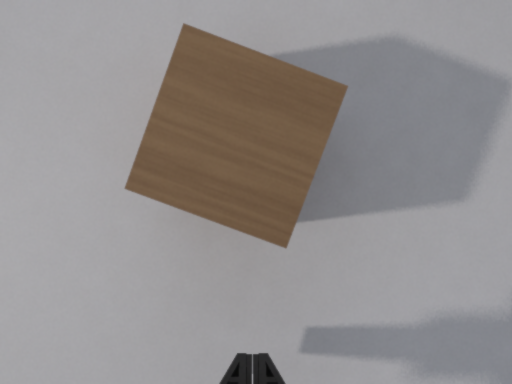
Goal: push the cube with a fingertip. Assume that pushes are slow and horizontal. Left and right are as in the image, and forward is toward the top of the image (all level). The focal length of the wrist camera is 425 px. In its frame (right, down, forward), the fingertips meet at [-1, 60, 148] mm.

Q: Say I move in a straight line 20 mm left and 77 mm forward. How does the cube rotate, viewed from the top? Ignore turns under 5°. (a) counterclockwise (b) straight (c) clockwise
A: c
